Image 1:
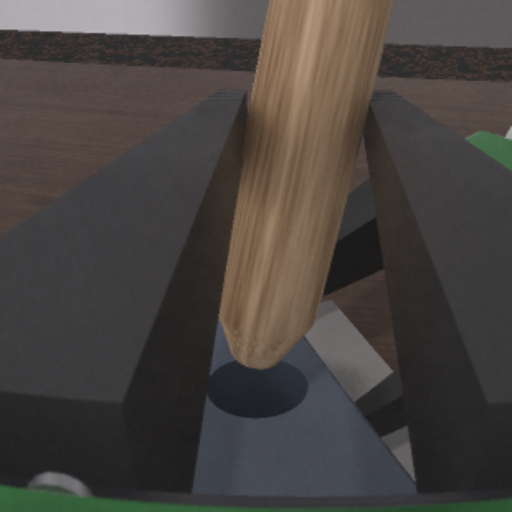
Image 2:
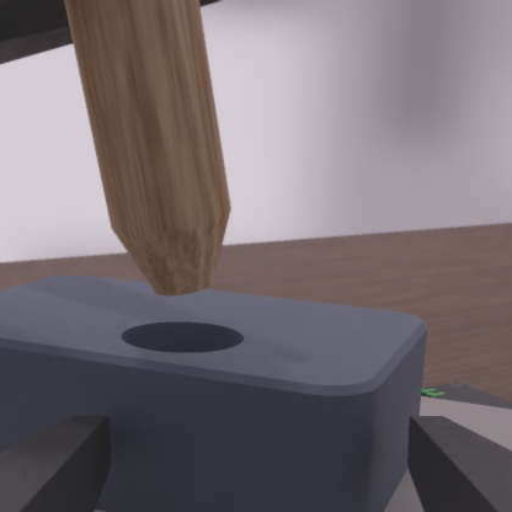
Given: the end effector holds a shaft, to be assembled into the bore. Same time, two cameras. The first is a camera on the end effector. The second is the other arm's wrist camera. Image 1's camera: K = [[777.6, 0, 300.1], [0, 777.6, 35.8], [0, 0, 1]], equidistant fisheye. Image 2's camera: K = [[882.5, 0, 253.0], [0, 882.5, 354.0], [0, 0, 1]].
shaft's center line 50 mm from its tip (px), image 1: [293, 177]
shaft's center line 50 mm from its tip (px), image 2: [138, 32]
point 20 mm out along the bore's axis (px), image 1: [254, 322]
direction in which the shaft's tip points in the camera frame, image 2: [0.14, 0.92, 0.36]
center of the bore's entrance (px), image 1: [256, 386]
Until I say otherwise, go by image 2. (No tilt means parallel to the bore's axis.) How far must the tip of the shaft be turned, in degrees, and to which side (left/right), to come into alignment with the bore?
11 degrees, left
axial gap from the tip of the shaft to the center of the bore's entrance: 10.8 mm
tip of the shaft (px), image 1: [255, 352]
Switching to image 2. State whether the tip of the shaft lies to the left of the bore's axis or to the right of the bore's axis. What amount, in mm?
0.0 mm
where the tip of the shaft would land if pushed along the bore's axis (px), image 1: [257, 386]
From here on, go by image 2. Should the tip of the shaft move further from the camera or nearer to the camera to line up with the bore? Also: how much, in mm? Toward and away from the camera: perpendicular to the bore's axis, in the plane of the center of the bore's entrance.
further, 0.1 mm
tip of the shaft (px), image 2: [183, 286]
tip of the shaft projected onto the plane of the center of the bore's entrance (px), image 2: [183, 336]
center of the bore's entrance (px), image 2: [182, 336]
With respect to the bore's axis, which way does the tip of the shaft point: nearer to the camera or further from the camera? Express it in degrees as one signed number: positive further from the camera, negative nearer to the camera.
5
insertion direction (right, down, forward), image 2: [-0.04, 0.96, 0.27]
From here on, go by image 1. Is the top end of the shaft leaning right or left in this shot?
Right.
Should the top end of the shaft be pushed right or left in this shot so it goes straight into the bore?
Left.
